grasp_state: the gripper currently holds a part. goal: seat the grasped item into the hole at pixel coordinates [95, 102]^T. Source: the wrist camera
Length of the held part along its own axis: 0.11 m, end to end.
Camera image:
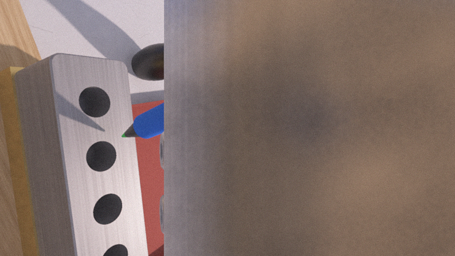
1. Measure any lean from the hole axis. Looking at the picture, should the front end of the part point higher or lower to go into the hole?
higher

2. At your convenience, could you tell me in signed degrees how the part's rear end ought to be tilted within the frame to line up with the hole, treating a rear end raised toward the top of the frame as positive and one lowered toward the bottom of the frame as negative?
-12.4°

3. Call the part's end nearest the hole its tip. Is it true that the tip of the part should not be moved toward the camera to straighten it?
No

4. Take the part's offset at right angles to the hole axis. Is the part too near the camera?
No

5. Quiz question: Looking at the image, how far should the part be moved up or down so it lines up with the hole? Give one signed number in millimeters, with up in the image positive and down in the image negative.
+19.9 mm
